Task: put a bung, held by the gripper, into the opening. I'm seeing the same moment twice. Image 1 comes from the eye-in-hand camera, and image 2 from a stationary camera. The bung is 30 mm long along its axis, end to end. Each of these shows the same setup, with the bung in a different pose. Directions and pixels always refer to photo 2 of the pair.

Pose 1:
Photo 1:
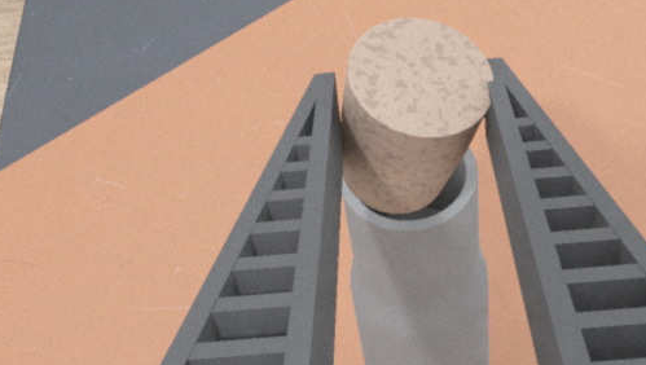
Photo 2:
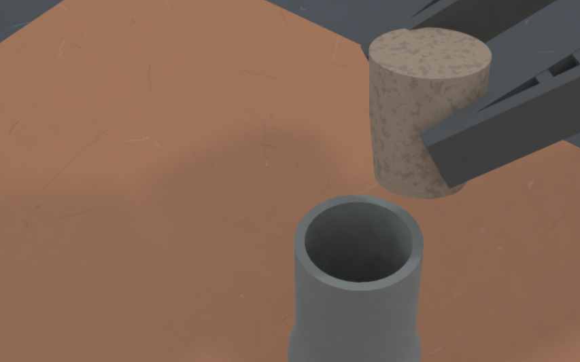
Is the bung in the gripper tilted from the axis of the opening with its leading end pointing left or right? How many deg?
0 degrees

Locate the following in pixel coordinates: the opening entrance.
[358, 241]

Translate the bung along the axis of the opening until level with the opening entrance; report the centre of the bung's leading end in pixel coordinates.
[415, 233]

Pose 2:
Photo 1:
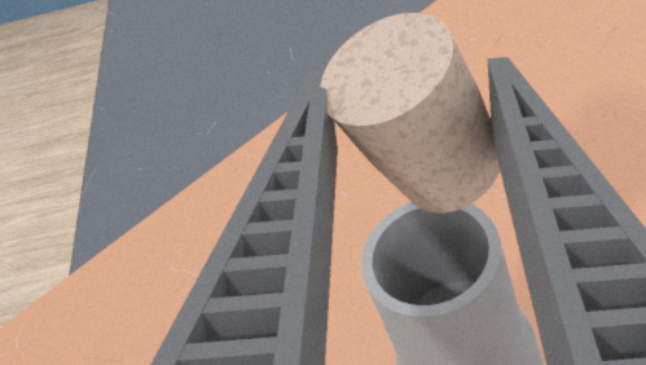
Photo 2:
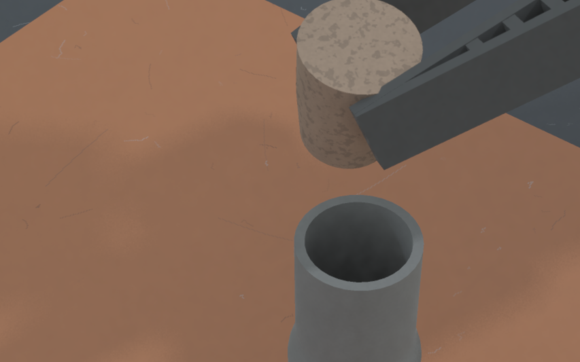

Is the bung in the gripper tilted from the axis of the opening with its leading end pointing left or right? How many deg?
5 degrees left

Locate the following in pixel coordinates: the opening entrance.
[358, 241]

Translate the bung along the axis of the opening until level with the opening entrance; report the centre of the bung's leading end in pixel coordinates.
[343, 211]

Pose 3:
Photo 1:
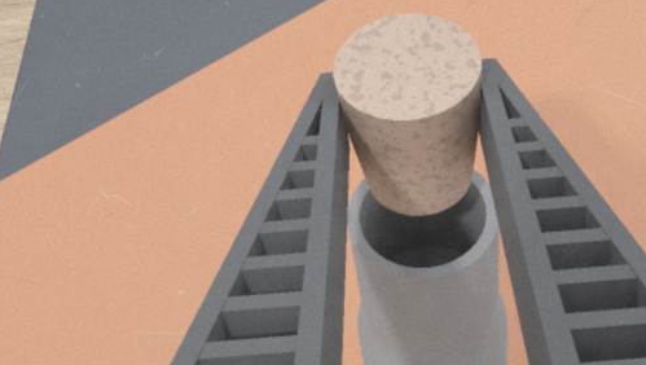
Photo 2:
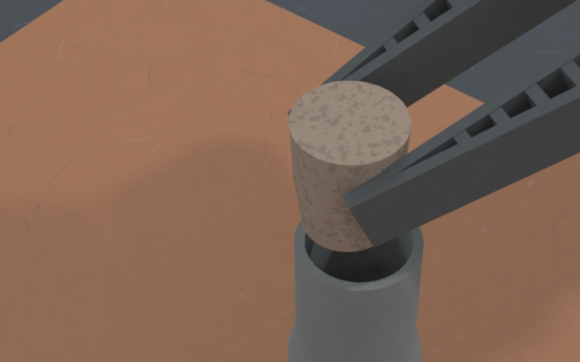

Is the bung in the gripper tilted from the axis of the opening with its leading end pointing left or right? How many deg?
0 degrees

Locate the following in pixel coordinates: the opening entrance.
[358, 241]

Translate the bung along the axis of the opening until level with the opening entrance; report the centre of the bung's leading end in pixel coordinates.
[345, 244]
